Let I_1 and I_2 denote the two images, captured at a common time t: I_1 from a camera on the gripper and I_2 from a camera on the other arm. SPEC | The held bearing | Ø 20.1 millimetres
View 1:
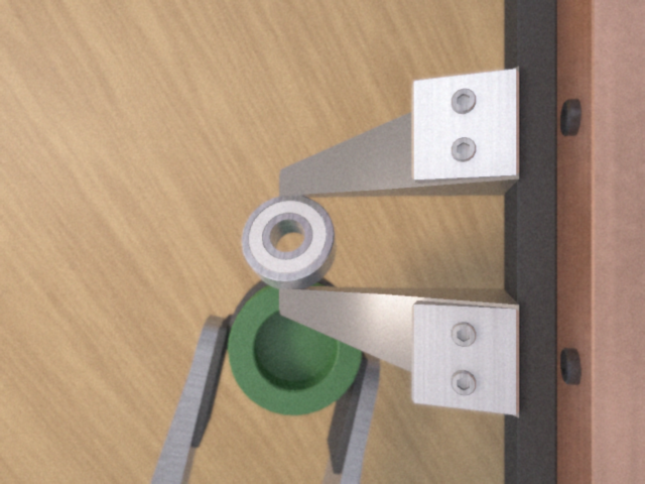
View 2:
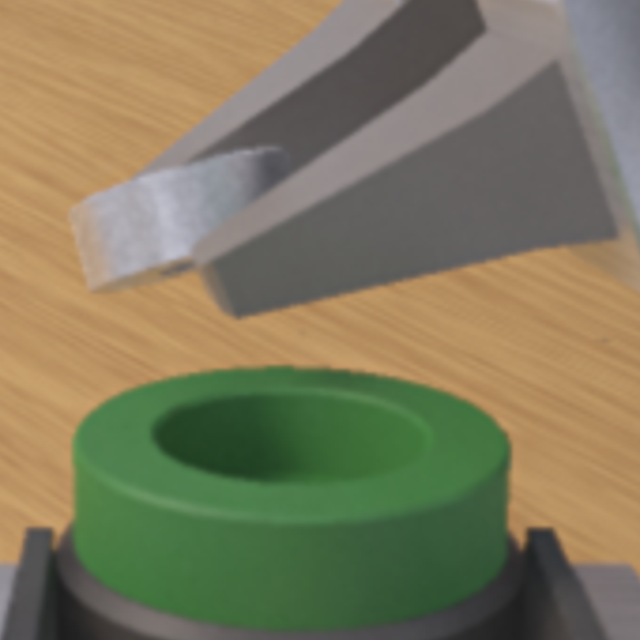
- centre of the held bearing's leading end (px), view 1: (292, 248)
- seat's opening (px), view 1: (296, 349)
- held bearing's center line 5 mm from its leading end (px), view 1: (289, 239)
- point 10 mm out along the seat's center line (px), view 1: (297, 360)
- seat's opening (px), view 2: (290, 431)
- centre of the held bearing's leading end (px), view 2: (200, 262)
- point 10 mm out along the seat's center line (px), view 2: (293, 305)
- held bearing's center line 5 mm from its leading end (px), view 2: (185, 208)
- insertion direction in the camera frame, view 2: [0.00, 0.96, 0.30]
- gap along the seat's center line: 7.0 mm
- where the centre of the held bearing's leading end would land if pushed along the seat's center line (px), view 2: (200, 338)
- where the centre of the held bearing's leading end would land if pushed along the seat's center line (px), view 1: (292, 247)
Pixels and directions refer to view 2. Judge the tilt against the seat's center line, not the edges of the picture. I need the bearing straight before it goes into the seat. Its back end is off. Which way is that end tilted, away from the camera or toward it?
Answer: Away from the camera.
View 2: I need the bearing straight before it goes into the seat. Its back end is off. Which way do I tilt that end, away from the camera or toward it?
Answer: Toward the camera.
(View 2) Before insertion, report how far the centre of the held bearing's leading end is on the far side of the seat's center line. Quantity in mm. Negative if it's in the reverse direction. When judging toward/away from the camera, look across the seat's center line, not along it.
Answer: +23.8
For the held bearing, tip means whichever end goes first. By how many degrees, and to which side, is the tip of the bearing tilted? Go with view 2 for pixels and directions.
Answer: 16° to the right
